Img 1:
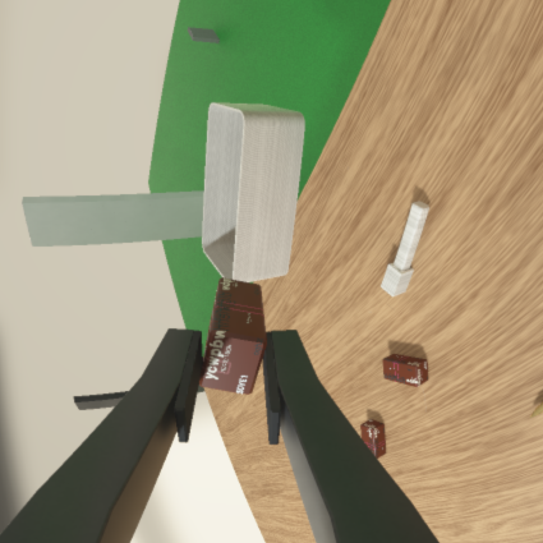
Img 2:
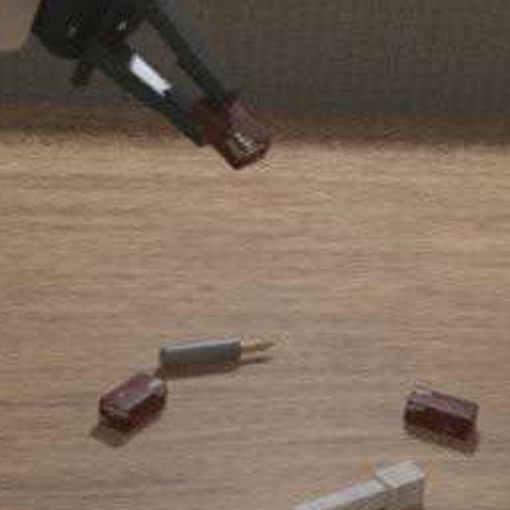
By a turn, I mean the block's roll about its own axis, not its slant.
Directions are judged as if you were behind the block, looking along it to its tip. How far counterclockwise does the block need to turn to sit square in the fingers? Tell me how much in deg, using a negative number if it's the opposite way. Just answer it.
12
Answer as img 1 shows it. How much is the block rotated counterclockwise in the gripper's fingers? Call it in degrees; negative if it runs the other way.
-12
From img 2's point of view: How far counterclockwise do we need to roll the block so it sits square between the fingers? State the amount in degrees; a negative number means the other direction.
-12
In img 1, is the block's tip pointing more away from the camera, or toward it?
away
